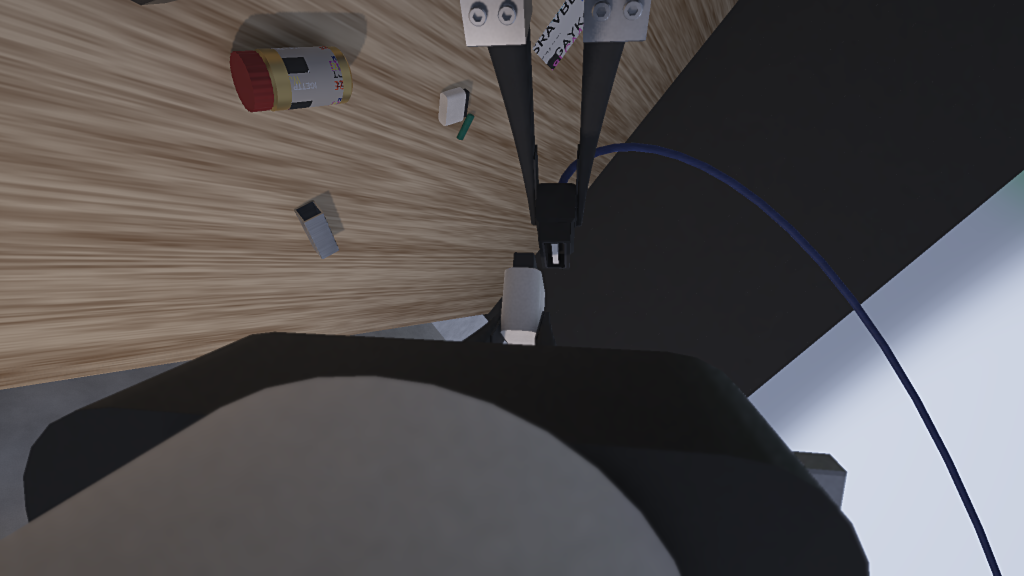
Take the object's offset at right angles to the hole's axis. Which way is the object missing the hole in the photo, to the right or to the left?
It's missing it to the left.

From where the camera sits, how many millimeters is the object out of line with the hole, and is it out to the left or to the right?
10.6 mm, to the left

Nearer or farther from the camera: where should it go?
farther

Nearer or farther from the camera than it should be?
nearer

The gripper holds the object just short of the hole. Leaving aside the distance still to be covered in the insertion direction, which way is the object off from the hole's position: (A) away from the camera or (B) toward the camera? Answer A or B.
B
